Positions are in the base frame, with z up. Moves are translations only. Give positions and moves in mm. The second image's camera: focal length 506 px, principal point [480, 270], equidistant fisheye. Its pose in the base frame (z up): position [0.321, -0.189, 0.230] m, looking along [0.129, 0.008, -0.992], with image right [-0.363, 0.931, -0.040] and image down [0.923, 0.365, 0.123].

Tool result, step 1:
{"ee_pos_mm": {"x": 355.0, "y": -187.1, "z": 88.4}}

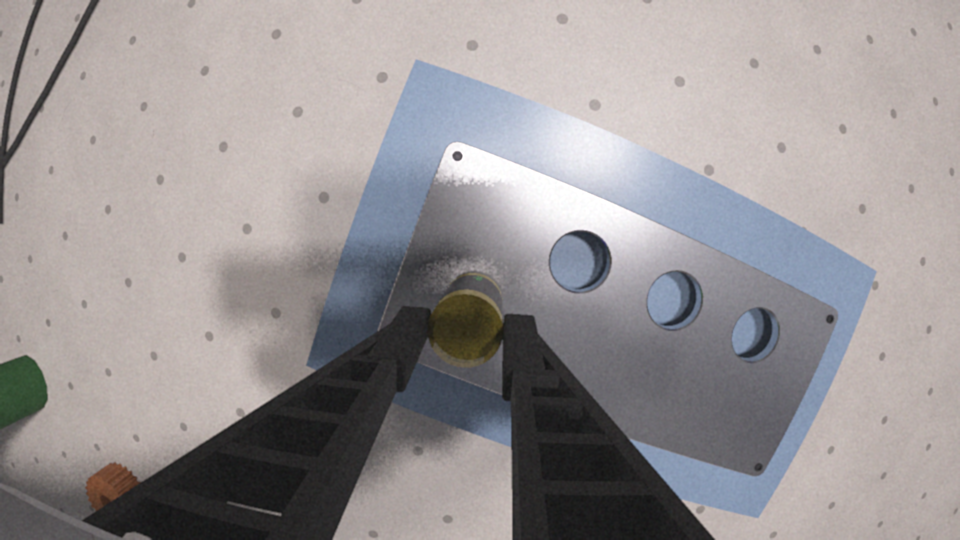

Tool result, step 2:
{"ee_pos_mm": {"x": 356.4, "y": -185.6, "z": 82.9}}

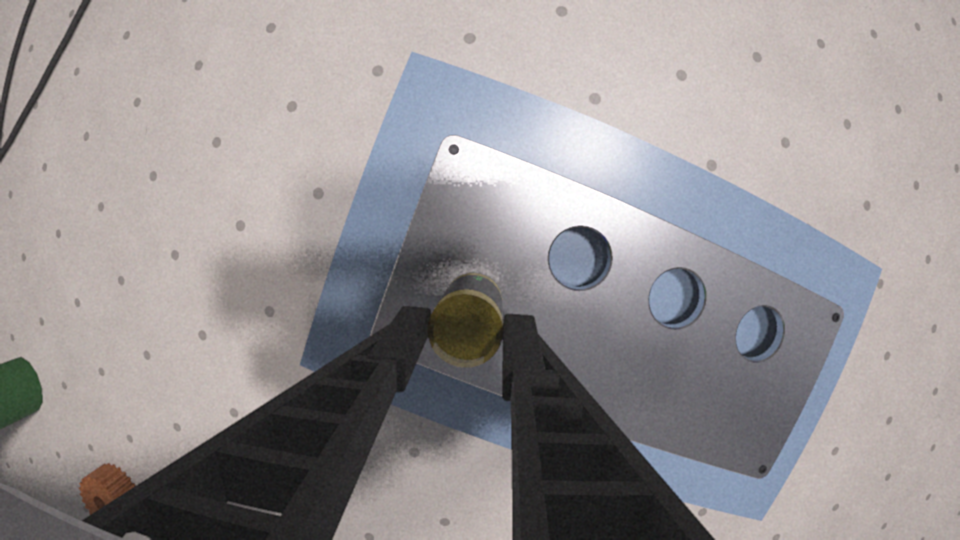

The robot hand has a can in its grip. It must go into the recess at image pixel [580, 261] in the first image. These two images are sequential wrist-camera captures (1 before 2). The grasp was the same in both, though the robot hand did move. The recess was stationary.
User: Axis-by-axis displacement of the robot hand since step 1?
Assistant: {"x": 1.4, "y": 1.5, "z": -5.5}
